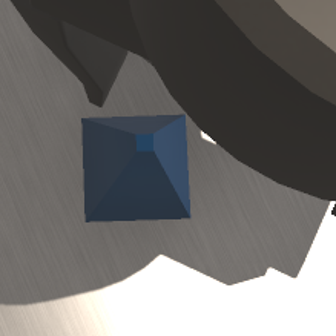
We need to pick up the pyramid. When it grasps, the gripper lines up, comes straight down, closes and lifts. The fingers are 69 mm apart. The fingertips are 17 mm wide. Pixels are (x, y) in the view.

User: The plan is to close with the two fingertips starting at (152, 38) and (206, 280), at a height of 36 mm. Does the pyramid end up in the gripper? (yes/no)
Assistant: yes
